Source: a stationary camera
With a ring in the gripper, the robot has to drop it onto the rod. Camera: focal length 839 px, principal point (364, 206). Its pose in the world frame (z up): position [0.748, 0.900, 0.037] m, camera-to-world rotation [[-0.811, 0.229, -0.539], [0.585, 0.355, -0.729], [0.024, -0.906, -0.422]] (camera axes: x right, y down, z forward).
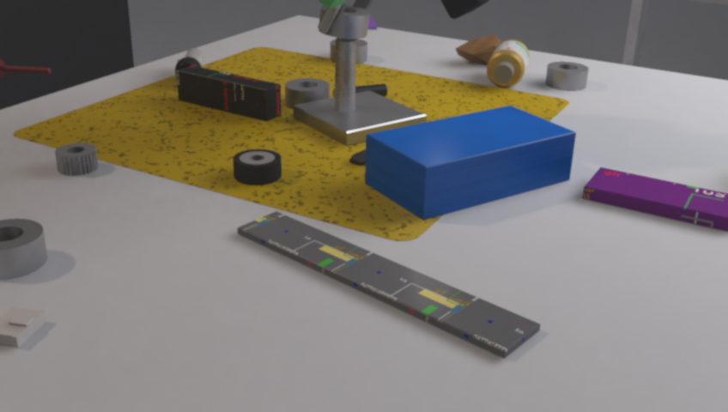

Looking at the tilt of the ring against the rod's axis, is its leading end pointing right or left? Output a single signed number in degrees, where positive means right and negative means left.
-5.7

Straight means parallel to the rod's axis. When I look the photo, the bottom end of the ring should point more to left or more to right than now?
right

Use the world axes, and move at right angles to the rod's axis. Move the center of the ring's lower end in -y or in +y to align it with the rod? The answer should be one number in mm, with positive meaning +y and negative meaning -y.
2

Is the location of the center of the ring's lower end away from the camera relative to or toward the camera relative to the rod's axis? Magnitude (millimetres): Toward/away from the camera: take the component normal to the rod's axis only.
Hard to tell from this view: probably between 9 mm toward and 4 mm away. A closer look or another angle would help.

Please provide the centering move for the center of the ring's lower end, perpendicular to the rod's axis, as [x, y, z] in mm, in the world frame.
[-1.2, 2.2, 0.0]

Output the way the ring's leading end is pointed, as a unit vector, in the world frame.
[0.08, -0.05, -1.00]
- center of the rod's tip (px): (345, 39)
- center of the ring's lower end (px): (342, 32)
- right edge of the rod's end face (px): (356, 39)
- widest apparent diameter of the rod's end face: 21 px
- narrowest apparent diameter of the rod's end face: 5 px
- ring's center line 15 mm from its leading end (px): (345, 11)
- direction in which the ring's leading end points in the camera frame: [-0.12, 0.90, 0.41]
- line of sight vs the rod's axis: 76.3°
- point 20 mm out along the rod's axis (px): (346, 11)
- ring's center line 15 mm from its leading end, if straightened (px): (342, 11)
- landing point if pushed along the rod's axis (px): (342, 39)
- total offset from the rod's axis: 3 mm
